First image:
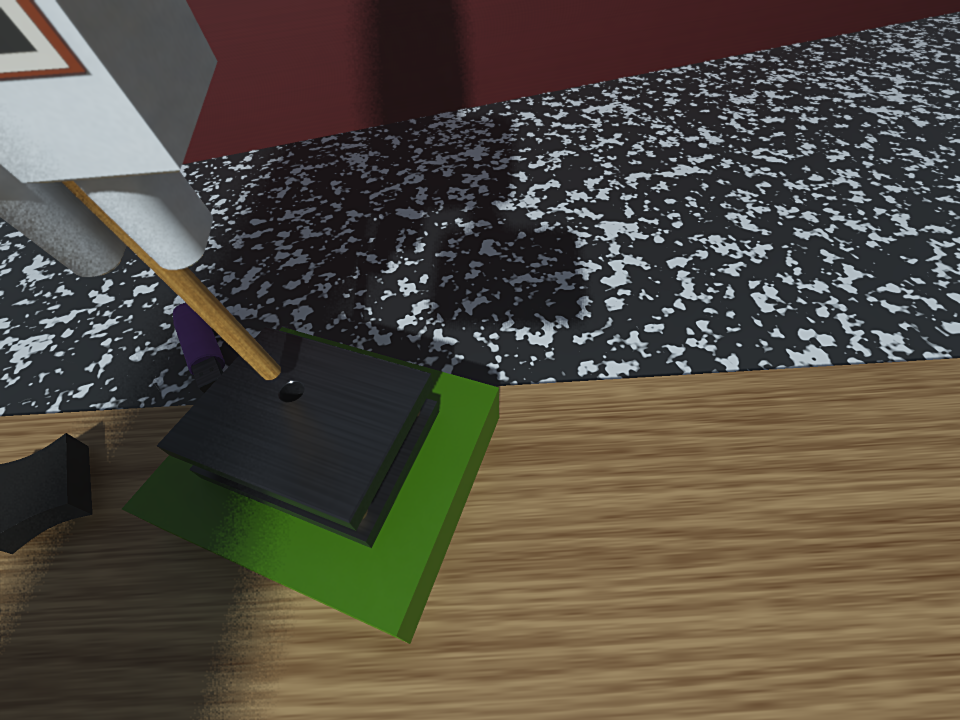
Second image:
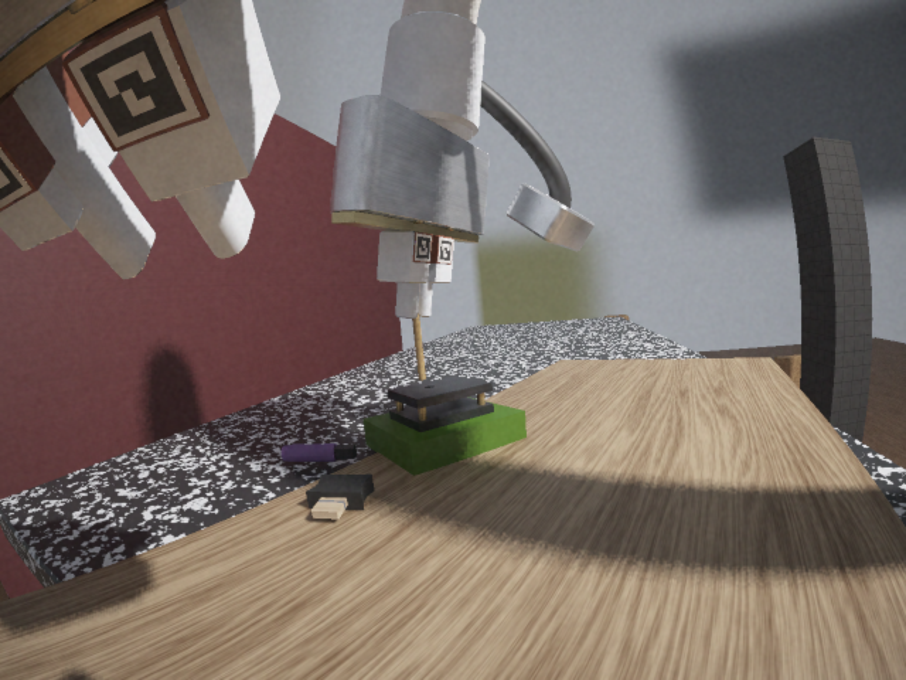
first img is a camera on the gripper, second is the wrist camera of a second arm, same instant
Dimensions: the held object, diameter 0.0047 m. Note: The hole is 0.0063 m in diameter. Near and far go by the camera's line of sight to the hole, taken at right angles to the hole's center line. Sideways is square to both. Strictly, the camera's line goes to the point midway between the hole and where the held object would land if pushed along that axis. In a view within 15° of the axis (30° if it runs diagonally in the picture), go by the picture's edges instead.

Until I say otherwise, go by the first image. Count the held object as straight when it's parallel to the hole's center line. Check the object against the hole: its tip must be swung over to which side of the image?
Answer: Left
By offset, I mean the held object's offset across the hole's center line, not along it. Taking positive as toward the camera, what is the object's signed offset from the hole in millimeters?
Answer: -3.8 mm
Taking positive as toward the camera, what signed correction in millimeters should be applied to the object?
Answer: +3.8 mm
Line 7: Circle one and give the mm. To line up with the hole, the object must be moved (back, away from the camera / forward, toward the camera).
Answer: Forward, toward the camera, 3.8 mm
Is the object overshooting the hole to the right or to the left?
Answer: left
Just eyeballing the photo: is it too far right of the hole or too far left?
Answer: It's too far left.
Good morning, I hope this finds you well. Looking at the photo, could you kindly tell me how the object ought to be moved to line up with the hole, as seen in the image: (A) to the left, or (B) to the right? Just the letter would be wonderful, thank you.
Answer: B
